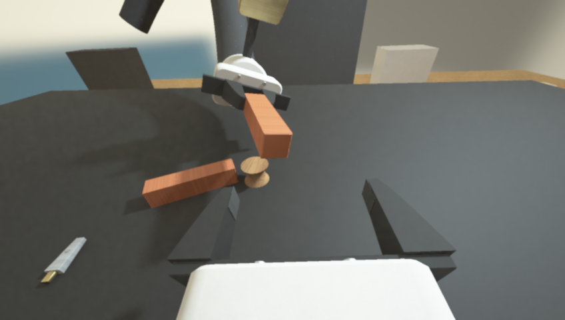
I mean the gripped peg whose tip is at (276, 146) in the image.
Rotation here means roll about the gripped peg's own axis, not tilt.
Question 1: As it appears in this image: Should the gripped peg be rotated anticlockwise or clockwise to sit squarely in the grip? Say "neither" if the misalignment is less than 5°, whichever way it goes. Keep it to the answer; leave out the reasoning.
Clockwise
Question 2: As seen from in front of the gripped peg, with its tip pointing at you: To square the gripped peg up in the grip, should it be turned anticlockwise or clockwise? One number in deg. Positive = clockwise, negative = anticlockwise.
9
